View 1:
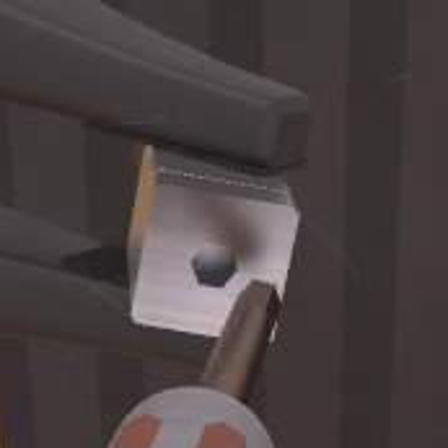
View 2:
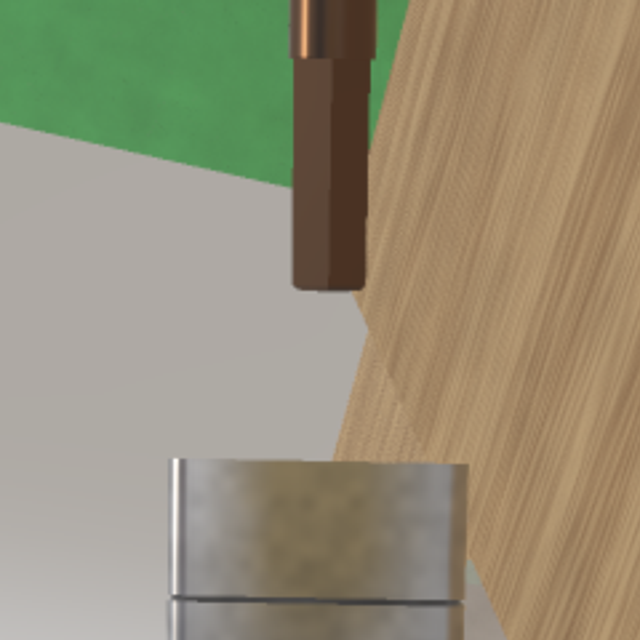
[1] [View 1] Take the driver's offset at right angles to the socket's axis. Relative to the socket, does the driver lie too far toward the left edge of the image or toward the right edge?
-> It lies too far toward the right edge.

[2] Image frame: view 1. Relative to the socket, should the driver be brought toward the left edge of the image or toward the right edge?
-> It should be brought toward the left edge.

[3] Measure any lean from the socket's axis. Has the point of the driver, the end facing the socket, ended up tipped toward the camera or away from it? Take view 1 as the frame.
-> Away from it

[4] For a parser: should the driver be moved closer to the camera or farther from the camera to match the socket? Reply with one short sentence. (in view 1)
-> It should be moved closer to the camera.

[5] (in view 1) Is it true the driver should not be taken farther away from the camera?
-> Yes

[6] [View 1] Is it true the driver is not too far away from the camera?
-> No

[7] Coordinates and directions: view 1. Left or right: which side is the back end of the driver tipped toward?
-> Left
